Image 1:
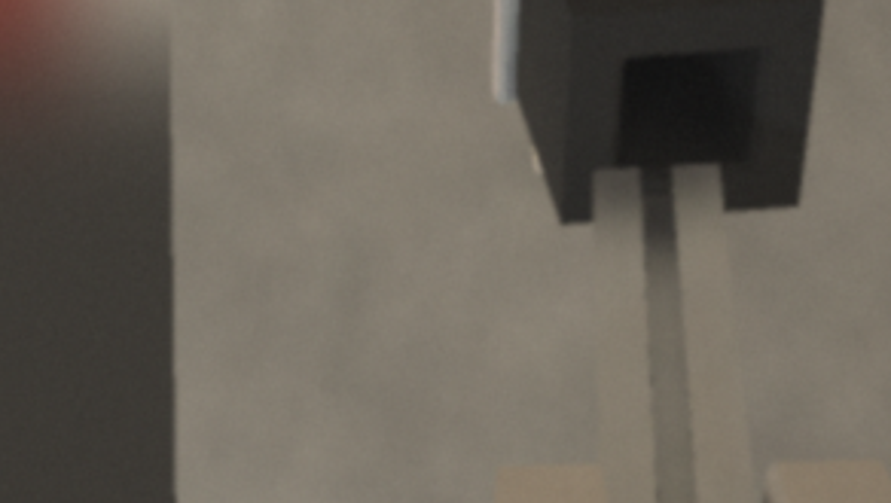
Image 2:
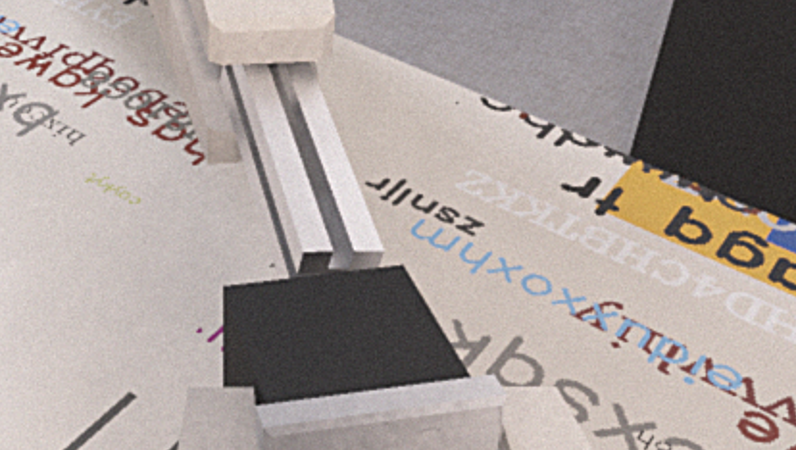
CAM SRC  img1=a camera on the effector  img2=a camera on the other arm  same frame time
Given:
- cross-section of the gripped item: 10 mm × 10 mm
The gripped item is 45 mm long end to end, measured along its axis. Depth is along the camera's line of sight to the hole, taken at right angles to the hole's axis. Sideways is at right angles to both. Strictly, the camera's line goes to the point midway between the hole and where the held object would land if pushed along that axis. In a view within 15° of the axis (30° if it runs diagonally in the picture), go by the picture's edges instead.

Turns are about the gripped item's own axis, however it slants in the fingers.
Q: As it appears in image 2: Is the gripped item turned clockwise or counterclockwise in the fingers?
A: Clockwise
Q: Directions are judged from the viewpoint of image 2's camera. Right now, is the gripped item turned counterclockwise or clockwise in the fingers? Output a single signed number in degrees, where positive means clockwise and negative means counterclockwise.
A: 7
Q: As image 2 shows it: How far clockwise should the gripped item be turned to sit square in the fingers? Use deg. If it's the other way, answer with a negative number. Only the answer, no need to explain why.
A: -7
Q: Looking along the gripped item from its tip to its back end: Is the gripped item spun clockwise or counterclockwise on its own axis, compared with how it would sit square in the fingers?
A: Clockwise
